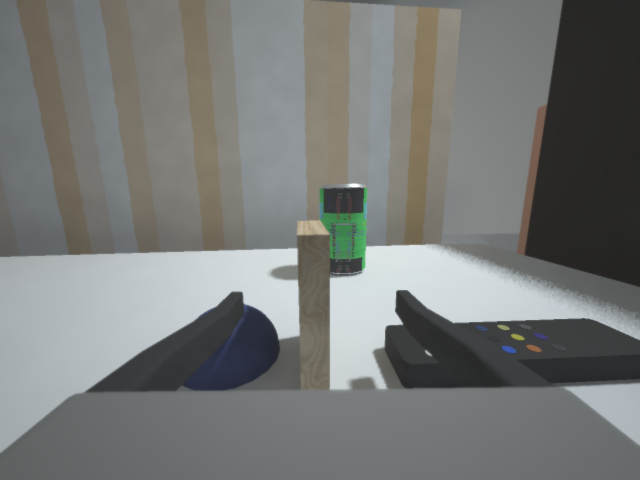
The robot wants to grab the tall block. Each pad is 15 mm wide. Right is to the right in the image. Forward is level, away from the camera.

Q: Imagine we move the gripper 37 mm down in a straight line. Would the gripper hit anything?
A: Yes.
